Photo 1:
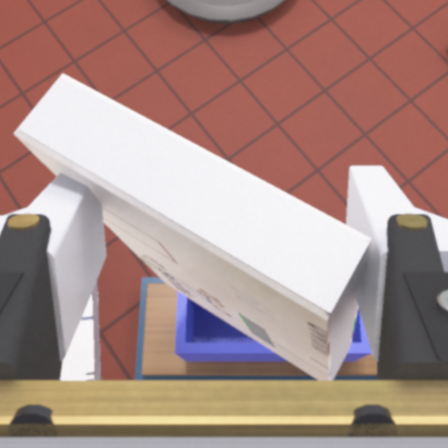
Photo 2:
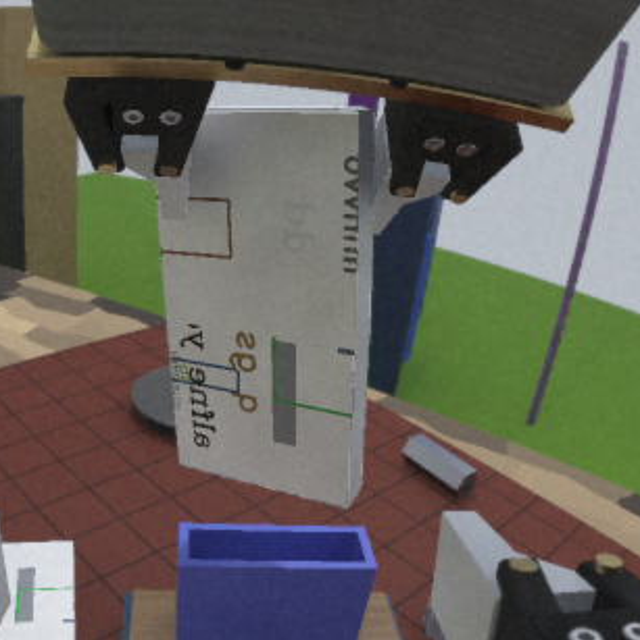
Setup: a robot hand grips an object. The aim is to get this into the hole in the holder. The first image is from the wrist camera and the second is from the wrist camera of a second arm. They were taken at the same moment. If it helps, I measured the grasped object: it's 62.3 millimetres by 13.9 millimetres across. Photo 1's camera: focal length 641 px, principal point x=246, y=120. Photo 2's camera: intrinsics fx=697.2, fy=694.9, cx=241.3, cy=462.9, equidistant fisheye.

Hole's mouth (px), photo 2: x=276, y=545
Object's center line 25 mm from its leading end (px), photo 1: x=246, y=299
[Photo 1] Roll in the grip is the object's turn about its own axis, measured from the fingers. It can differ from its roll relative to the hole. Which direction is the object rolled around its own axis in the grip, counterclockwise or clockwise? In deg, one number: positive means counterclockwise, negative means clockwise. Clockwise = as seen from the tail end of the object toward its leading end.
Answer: -32
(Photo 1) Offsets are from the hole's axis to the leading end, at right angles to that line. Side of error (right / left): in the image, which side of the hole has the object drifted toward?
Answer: Left
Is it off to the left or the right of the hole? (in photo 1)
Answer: left
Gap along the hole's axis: 32.7 mm
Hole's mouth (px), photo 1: x=272, y=318
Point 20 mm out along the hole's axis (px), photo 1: x=275, y=311
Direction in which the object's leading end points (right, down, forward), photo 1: [0.12, 0.45, 0.89]
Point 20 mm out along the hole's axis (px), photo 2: x=283, y=503
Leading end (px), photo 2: x=268, y=477
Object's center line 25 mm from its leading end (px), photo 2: x=266, y=412
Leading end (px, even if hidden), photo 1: x=255, y=314
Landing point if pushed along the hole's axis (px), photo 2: x=258, y=550
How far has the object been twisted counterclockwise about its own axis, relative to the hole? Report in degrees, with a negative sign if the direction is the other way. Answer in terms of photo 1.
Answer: -32
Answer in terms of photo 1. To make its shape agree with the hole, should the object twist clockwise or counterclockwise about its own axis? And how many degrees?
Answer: 32 degrees counterclockwise
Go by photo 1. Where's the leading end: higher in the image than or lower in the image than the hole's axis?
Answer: Lower
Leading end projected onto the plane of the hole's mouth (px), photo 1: x=254, y=326
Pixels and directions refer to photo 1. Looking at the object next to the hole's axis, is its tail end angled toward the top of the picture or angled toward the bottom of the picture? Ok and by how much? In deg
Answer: 3 degrees up
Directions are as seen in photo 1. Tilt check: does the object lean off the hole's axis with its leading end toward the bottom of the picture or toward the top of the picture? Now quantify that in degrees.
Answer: 3 degrees down
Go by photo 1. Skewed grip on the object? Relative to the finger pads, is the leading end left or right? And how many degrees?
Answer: 7 degrees right
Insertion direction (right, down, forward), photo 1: [0.00, 0.41, 0.91]
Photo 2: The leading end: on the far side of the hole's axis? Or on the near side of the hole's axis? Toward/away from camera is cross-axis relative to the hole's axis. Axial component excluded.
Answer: Near side
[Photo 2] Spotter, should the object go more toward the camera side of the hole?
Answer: No
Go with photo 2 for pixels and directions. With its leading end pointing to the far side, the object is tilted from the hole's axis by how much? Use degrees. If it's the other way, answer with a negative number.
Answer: -1
